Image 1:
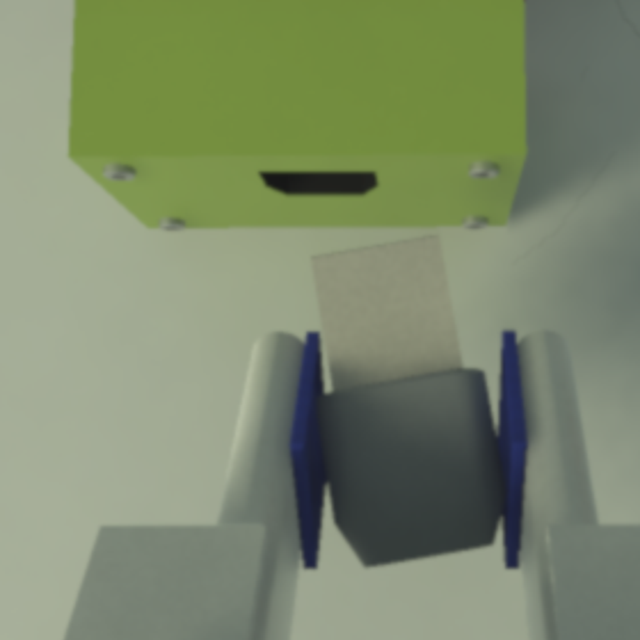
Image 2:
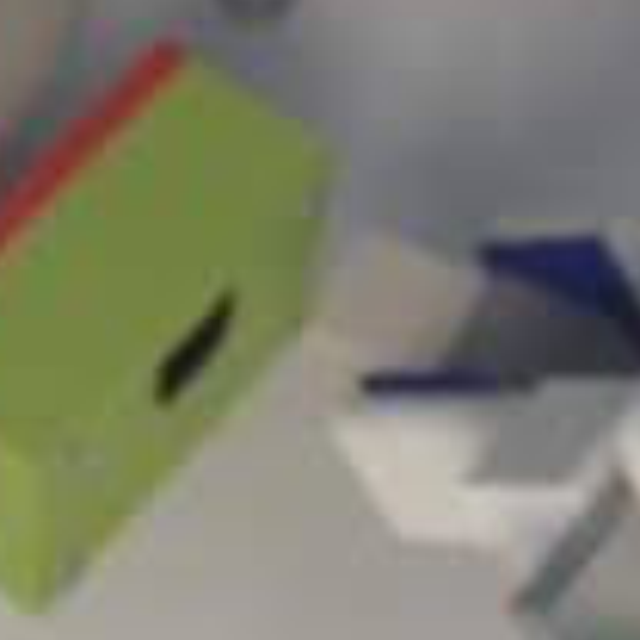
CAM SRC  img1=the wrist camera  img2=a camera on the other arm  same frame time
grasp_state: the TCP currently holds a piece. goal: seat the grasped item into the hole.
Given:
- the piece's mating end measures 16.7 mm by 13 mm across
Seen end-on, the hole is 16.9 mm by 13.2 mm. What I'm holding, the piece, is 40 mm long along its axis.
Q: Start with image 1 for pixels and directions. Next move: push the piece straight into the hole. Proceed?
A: No. Tilt the piece's tail end 9.8° left, pivoting on its tip. Move the piece 7.9 mm left and 15.1 mm farther from the camera. Then slide it straight in.
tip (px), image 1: [377, 255]
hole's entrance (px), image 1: [321, 183]
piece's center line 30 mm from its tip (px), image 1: [416, 478]
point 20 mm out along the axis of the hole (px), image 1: [319, 316]
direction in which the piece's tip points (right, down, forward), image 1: [-0.17, -0.98, 0.14]
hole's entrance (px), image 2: [194, 352]
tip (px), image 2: [329, 302]
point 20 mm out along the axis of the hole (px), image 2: [314, 434]
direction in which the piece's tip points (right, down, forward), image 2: [-0.87, -0.43, 0.24]
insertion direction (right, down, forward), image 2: [-0.78, -0.55, 0.30]
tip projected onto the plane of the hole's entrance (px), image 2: [241, 245]
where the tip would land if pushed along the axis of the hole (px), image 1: [377, 154]

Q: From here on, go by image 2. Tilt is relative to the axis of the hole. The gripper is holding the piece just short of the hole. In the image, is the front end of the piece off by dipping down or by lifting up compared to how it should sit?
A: down

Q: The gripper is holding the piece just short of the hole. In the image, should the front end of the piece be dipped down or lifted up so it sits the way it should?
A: up
